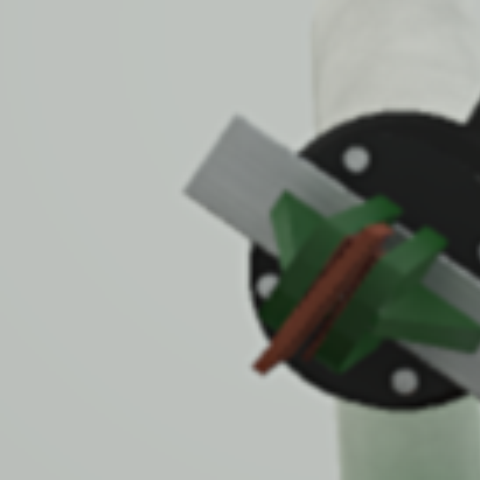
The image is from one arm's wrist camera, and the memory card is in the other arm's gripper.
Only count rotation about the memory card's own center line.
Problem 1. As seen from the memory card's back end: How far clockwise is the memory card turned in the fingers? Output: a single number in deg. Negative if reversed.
-5
